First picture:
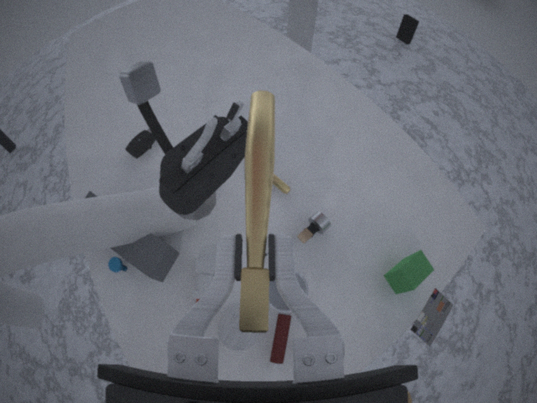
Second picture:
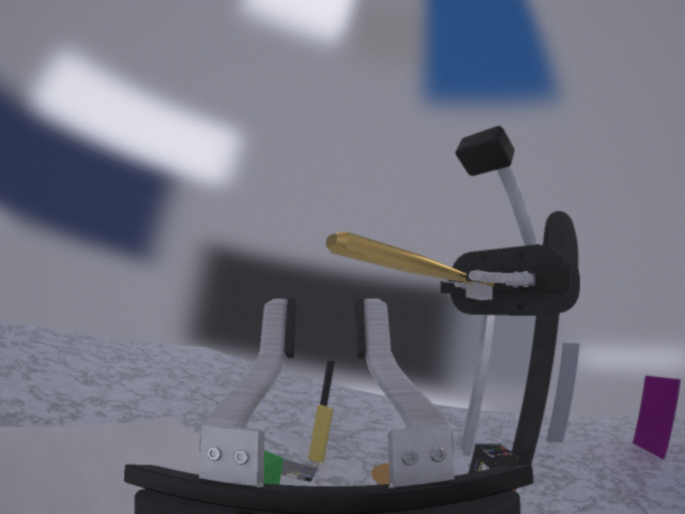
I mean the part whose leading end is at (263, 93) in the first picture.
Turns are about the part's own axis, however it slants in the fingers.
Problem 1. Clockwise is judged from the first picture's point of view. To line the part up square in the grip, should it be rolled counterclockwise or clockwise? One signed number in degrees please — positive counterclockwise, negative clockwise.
4
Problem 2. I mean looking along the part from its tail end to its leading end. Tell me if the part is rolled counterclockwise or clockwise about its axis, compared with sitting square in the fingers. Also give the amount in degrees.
4° clockwise
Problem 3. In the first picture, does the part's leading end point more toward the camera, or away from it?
away
